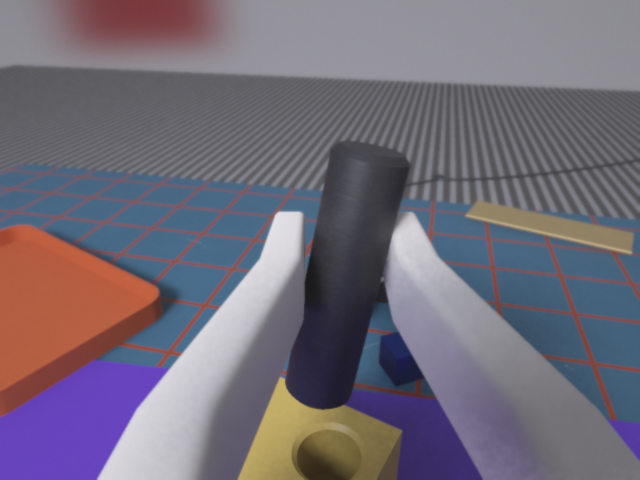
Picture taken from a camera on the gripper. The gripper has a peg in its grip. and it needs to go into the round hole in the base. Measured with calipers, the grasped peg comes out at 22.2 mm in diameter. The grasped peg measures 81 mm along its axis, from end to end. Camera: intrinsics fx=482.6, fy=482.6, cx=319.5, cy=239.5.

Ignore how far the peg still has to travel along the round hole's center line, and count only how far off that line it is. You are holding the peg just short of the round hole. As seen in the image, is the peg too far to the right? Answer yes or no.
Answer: No
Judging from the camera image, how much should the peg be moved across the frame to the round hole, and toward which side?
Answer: 4 mm toward the right
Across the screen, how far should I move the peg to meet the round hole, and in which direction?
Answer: 4 mm to the right
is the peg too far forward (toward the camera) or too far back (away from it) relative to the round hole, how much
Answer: too far back, 2 mm
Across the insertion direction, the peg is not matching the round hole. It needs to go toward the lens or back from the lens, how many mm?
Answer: Toward the lens, 2 mm.
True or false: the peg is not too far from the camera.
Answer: False
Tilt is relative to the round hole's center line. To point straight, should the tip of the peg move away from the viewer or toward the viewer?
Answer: away
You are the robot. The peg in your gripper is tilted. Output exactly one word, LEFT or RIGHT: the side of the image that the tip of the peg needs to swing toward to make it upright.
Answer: RIGHT
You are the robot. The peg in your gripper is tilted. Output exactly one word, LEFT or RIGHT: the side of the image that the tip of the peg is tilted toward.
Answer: LEFT
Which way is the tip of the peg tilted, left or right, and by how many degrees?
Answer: Left, 10.7 degrees
